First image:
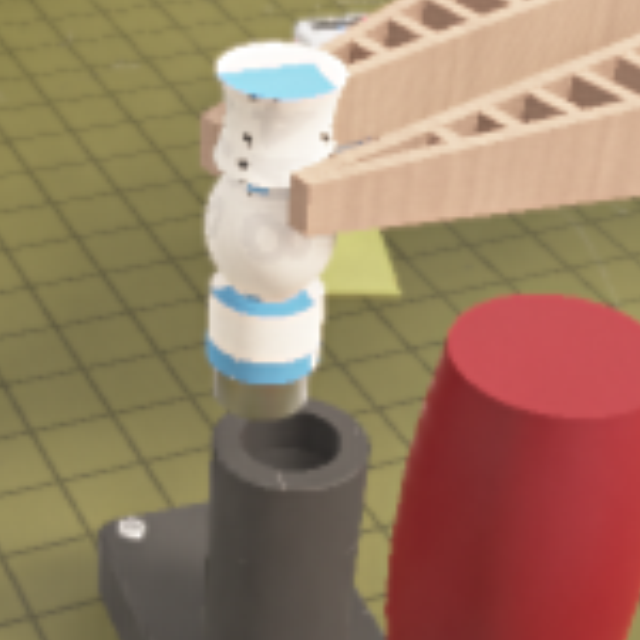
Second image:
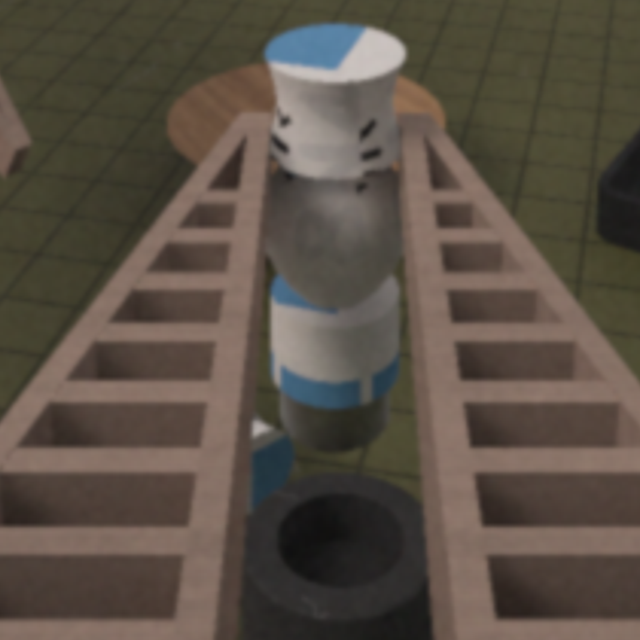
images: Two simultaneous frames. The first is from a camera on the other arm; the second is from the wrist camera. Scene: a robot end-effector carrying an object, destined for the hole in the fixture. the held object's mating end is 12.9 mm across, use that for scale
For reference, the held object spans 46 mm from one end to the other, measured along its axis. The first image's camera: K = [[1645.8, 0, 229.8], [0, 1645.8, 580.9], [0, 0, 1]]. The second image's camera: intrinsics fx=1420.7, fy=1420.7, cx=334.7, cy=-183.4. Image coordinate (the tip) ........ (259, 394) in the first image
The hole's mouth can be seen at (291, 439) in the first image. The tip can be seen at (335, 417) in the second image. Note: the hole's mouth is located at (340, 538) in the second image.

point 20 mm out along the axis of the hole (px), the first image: (301, 320)
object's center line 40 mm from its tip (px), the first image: (278, 120)
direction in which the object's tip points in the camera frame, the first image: [-0.04, 0.75, 0.66]
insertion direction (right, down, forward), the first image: [-0.04, 0.75, 0.66]
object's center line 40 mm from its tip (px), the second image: (335, 104)
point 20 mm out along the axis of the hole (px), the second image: (341, 387)
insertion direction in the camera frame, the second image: [0.00, 0.97, 0.25]
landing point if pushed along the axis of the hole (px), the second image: (335, 495)
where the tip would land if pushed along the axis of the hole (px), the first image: (255, 458)

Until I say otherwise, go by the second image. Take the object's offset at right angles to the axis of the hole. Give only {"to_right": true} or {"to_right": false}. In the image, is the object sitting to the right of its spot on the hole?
{"to_right": false}

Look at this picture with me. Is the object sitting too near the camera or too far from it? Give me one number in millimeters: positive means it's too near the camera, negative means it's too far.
-6.9 mm

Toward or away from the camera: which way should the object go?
Toward the camera
